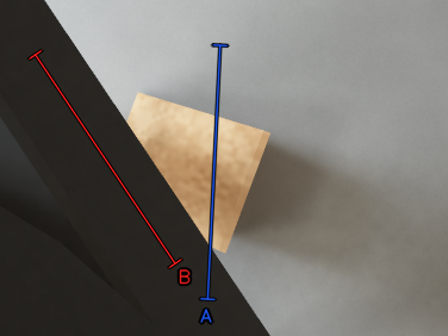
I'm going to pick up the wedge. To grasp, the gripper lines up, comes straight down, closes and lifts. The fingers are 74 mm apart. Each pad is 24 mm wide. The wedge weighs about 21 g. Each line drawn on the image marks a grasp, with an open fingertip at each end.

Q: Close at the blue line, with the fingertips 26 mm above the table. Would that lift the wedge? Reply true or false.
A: true
